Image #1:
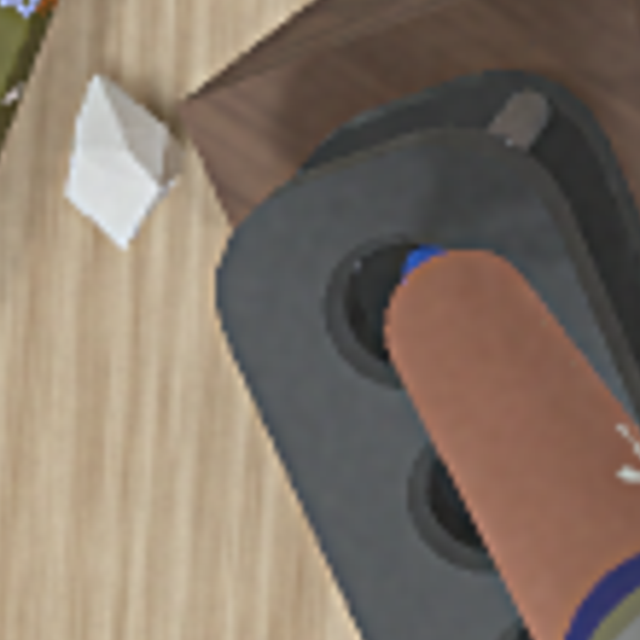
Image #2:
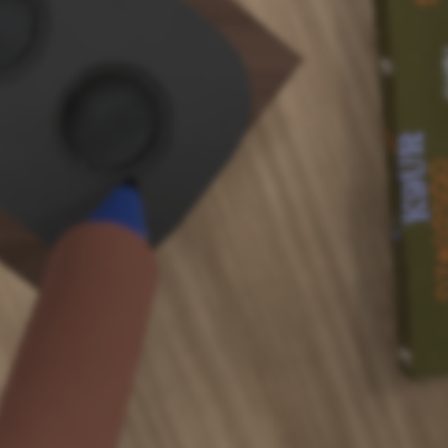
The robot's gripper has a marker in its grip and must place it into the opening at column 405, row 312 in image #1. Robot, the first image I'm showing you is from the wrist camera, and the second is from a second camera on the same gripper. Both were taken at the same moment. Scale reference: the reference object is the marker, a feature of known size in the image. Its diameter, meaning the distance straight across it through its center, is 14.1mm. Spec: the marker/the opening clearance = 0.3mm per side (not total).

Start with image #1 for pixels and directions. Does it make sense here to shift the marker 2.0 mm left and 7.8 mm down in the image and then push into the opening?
Not yet. Swing the marker's back end 26 degrees left and 5 degrees down in the image, pivoting on its leading end. Then make that move, and push it straight in.
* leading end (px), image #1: (415, 250)
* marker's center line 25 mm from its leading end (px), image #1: (458, 319)
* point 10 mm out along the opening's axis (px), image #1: (376, 352)
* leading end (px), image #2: (131, 179)
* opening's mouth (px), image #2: (113, 124)
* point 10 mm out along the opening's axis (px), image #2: (129, 133)
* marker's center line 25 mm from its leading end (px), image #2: (105, 267)
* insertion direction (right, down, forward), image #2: [-0.18, -0.15, 0.97]
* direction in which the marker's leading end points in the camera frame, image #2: [0.17, -0.44, 0.88]
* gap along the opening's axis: 1.7 mm
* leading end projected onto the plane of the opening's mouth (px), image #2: (128, 177)
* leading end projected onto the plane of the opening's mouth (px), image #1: (420, 243)

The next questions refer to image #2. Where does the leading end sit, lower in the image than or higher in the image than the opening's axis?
lower

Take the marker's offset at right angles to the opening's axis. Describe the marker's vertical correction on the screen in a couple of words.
Move it up

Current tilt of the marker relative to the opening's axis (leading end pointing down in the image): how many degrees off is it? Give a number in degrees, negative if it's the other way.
-17

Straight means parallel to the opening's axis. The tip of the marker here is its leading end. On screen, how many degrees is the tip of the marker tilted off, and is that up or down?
17°, up
